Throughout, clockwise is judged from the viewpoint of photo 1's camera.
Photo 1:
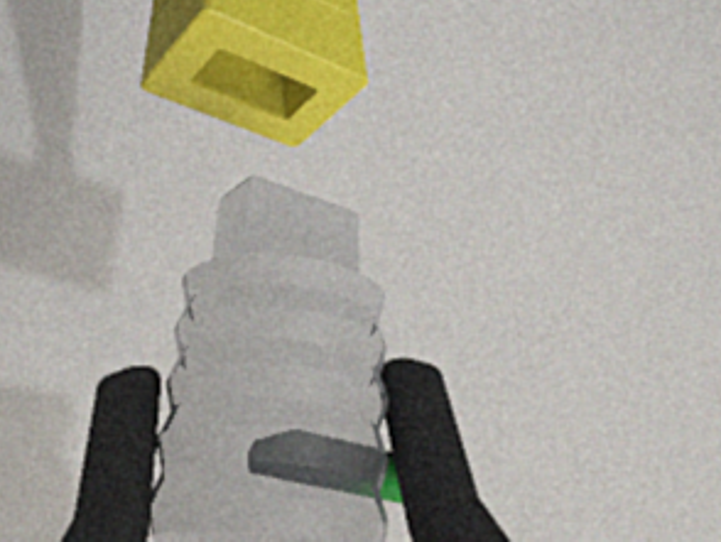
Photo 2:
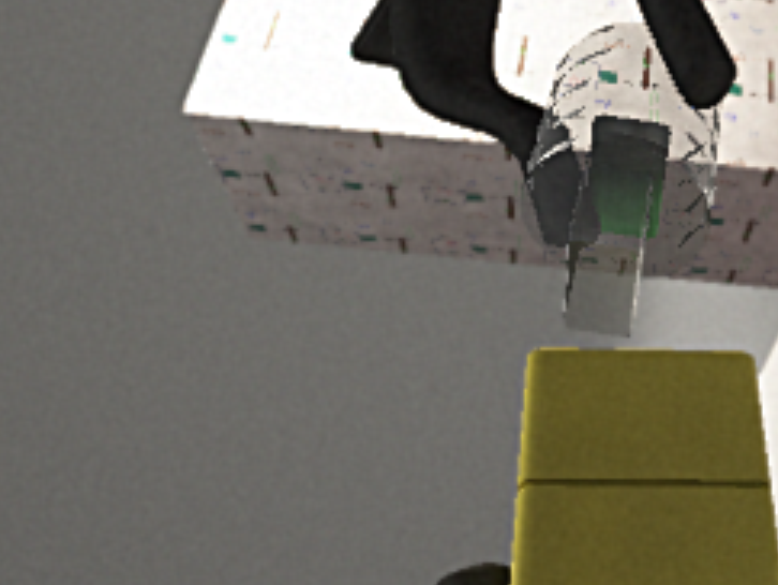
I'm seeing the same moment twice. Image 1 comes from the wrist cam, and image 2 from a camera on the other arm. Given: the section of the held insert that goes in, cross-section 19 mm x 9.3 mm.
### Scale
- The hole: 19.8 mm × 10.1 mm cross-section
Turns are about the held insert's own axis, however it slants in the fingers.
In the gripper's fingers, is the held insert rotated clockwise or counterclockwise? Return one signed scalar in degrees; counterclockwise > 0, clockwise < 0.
-29

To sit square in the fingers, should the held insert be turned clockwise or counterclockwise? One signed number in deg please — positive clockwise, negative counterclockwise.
-29
